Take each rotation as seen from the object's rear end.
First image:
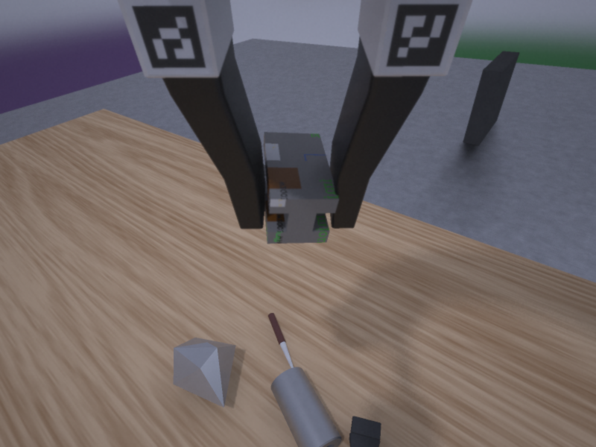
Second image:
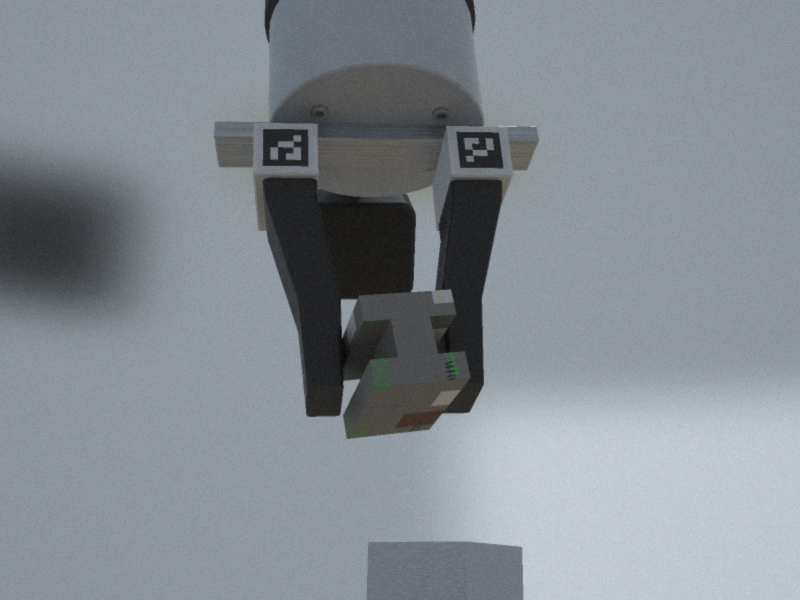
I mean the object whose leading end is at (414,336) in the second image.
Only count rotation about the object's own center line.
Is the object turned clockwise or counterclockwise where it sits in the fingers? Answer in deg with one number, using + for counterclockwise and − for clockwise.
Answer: -7
